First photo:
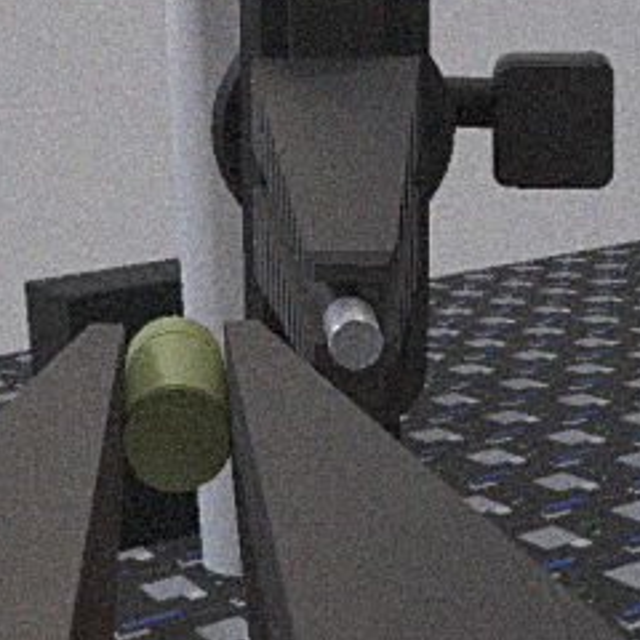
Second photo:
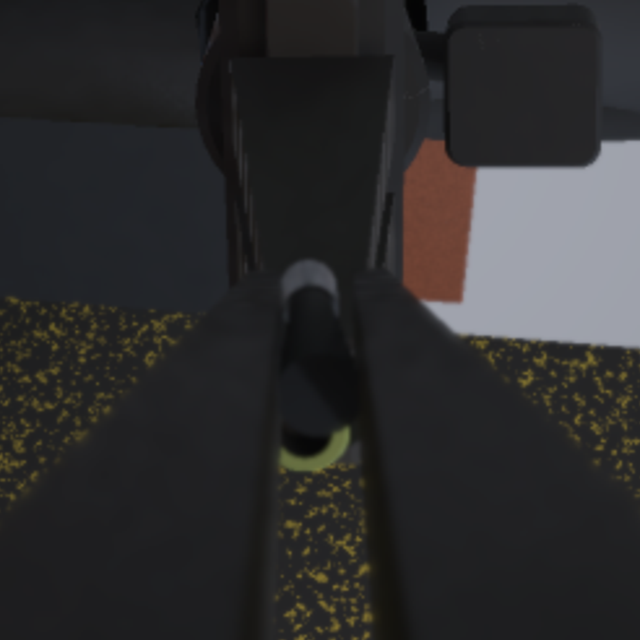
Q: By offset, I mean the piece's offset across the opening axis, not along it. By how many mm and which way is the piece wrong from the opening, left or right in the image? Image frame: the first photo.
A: 22.2 mm right

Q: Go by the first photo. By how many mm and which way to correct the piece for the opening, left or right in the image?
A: 22.2 mm left

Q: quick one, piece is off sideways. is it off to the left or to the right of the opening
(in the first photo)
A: to the right

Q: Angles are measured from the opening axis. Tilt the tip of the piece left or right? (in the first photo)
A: Right

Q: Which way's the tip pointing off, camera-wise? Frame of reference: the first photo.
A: Away from the camera.

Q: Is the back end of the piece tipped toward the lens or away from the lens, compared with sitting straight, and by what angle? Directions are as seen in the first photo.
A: Toward the lens, 2°

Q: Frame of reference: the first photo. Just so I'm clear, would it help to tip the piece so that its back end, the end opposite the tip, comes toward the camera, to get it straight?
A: No
